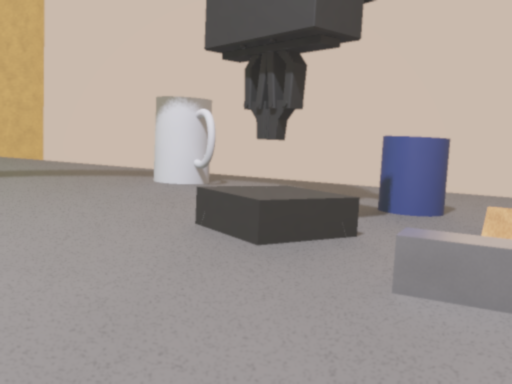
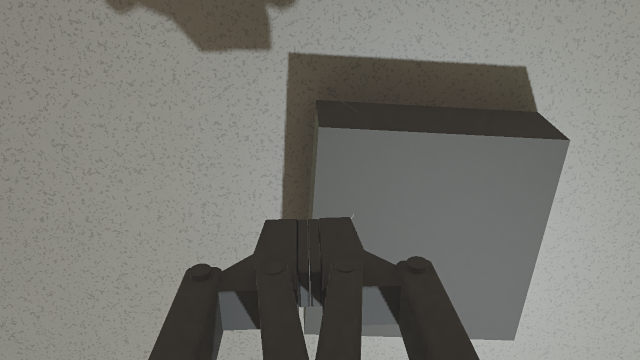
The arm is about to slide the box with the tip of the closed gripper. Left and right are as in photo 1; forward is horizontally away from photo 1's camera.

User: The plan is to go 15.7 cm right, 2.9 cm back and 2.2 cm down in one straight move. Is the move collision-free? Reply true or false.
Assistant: true
